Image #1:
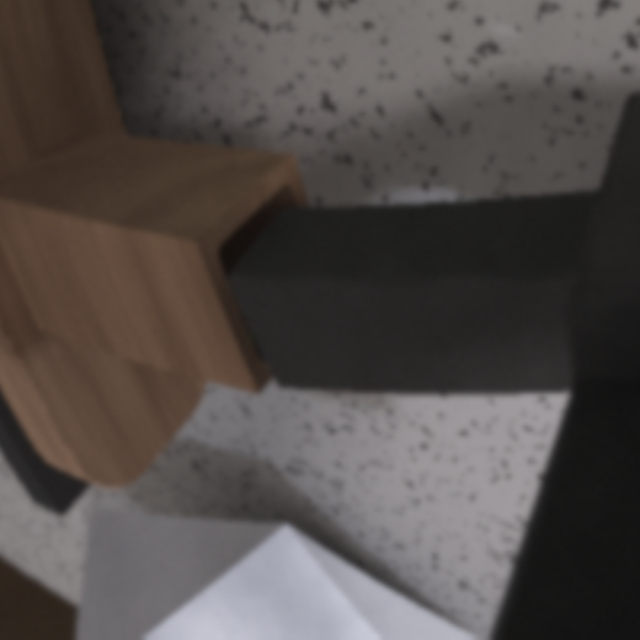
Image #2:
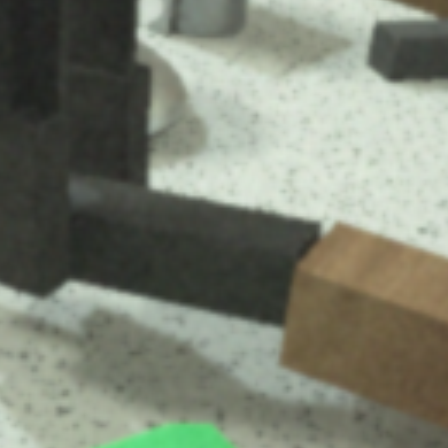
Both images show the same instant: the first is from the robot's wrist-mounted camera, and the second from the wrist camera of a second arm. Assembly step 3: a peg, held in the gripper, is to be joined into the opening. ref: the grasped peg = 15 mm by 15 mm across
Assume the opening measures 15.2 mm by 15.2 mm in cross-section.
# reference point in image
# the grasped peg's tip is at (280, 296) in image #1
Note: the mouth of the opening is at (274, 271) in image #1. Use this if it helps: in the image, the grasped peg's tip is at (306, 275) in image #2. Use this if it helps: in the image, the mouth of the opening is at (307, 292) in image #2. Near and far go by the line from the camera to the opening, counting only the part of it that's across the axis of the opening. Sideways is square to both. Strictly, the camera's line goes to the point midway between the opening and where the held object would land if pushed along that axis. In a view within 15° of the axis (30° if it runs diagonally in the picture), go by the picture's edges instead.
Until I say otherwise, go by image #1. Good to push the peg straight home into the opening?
No. Tilt the peg's rear end 7° down in the image and 3° closer to the camera, pivoting on its leading end. Move the peg 2.7 mm up in the image. Then push it straight in.
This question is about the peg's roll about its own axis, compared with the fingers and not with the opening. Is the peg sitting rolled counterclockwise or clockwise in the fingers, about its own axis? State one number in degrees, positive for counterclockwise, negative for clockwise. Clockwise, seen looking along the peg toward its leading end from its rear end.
0
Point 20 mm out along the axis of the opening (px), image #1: (435, 291)
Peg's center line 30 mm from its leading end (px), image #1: (543, 292)
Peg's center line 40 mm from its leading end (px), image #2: (99, 232)
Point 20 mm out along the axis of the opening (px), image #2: (204, 255)
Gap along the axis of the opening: 1.3 mm
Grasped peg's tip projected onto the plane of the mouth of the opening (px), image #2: (313, 278)
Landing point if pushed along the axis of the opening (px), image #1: (271, 295)
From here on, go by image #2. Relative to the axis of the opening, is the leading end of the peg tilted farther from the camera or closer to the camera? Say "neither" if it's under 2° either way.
neither
